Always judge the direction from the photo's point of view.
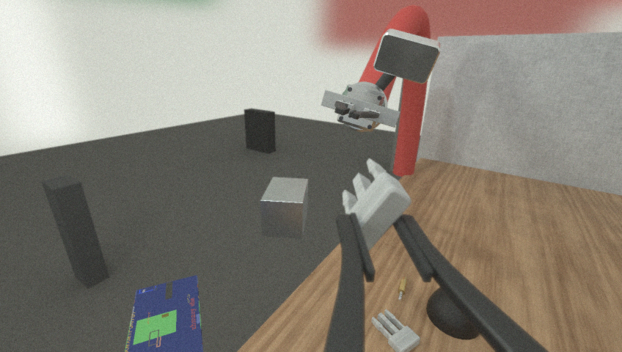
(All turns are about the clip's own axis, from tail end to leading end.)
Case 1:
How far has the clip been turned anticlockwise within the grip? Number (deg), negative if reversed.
-32
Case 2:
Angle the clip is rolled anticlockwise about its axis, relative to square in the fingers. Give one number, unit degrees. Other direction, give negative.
-32
